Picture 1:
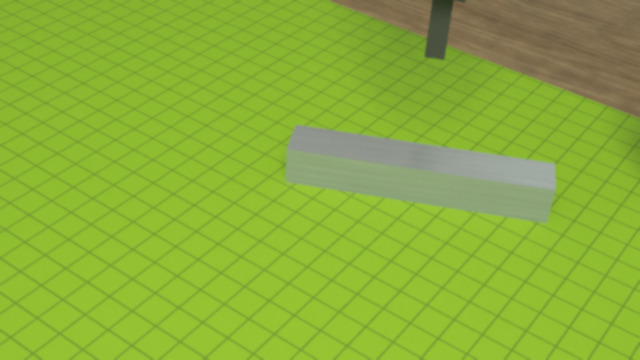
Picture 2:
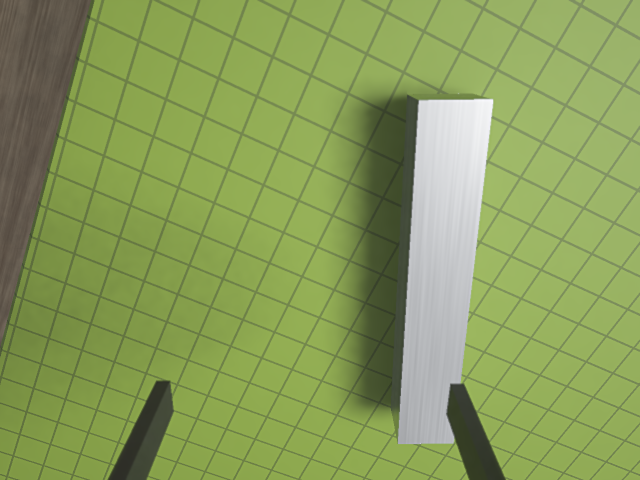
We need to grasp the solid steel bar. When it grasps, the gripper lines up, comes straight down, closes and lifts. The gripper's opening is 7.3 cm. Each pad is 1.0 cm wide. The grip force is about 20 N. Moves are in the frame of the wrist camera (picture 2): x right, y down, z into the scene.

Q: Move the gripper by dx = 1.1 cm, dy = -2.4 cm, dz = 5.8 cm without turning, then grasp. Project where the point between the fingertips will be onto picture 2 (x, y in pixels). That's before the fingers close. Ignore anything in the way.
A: (342, 286)

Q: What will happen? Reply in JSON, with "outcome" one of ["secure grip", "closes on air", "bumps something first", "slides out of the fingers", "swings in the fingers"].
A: {"outcome": "bumps something first"}

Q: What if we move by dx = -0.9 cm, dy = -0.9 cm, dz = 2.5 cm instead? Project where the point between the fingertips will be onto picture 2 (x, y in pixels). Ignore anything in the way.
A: (283, 341)

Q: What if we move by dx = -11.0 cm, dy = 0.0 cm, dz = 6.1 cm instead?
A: (33, 345)
